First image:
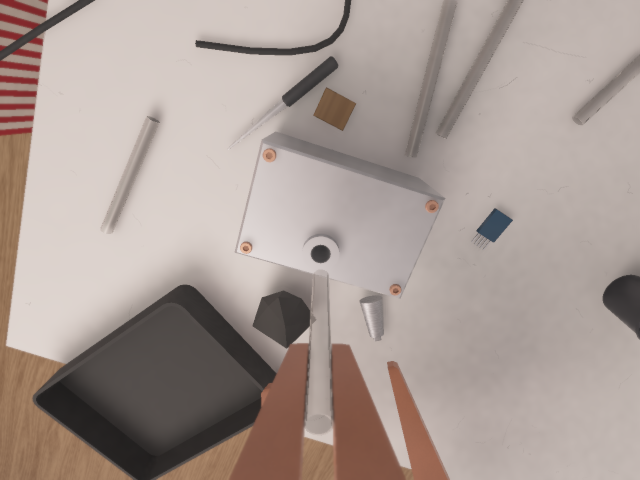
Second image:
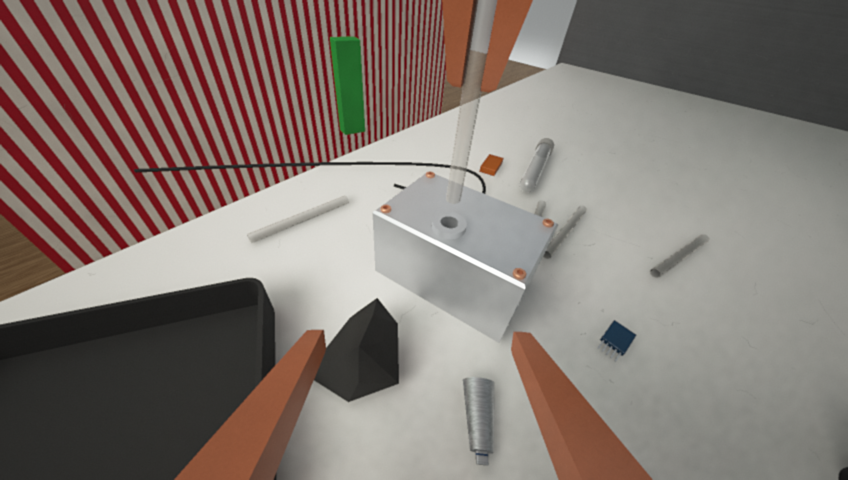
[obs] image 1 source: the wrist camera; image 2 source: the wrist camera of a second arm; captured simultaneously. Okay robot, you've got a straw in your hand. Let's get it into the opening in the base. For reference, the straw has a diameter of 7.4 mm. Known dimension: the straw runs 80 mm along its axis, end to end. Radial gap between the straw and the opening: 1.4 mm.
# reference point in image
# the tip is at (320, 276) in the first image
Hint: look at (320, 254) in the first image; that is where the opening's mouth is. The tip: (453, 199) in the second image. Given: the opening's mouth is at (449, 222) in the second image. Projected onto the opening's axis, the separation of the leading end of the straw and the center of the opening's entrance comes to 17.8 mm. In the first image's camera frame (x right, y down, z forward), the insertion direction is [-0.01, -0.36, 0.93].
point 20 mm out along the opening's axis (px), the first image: (320, 271)

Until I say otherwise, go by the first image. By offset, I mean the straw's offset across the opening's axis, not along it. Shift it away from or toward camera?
Toward

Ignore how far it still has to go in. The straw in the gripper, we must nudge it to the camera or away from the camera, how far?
To the camera, 3.6 mm.
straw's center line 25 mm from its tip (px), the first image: (320, 305)
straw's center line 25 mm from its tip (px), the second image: (461, 153)
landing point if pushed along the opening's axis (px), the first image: (321, 260)
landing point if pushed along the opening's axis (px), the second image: (448, 226)
